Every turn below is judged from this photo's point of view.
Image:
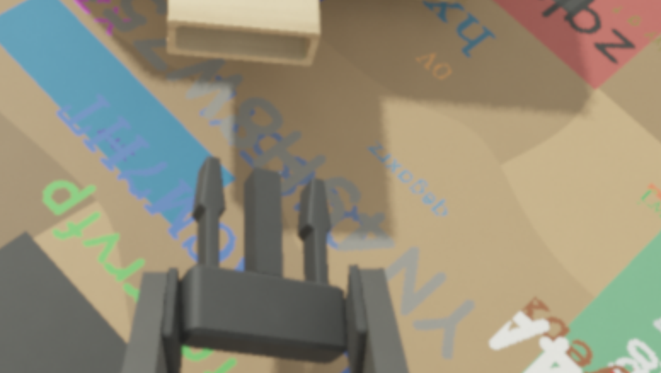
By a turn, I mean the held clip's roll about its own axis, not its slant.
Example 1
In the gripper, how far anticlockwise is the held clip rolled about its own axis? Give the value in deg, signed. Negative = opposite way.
-22

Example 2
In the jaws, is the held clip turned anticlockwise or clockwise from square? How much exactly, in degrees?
22° clockwise
